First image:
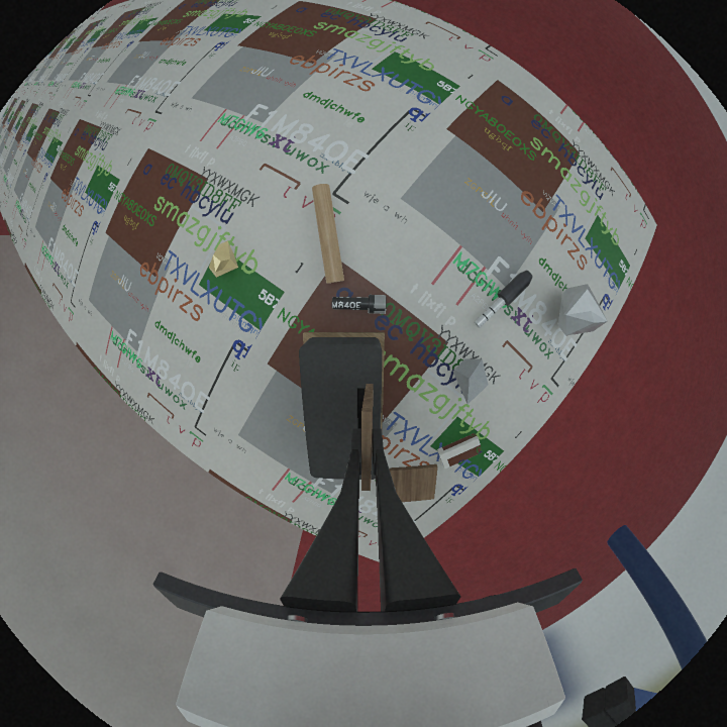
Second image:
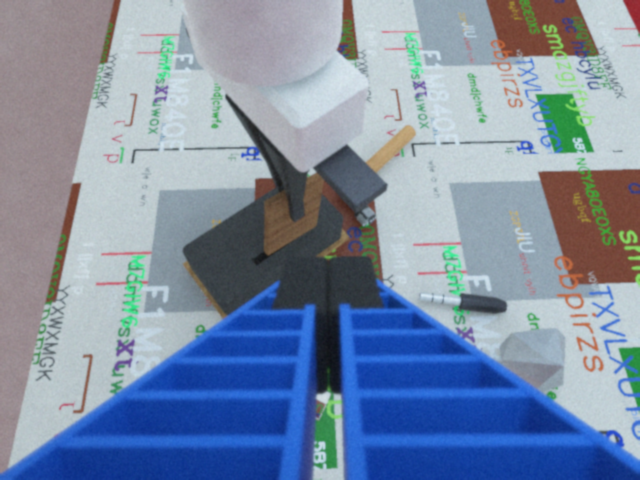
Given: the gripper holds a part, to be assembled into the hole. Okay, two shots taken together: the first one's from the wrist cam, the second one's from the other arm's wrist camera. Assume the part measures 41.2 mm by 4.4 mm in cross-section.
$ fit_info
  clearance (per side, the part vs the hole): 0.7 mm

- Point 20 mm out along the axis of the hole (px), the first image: (361, 432)
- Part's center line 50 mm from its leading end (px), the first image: (366, 449)
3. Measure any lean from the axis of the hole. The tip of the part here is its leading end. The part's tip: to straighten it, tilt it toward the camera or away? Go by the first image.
Toward, by 7°.
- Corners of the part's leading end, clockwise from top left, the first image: (366, 383), (373, 383), (372, 444), (365, 444)
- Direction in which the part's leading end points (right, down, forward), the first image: [0.04, -0.15, 0.99]
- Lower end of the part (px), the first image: (369, 415)
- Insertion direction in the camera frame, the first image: [0.01, -0.28, 0.96]
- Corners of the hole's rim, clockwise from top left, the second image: (251, 259), (300, 225), (305, 231), (256, 265)
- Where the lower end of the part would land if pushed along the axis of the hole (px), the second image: (291, 244)
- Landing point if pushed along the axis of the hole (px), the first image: (369, 408)
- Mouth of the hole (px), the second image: (279, 245)
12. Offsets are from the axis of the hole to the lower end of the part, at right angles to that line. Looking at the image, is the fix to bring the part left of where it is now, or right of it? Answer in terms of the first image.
The fix is to bring it left.
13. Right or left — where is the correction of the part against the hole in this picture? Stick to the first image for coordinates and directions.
Left
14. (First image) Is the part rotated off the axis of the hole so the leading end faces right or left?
Right
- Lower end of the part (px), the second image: (290, 238)
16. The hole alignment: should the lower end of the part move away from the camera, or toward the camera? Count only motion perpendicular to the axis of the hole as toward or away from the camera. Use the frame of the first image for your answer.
Away
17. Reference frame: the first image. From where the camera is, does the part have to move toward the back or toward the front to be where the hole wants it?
back
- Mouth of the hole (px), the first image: (361, 417)
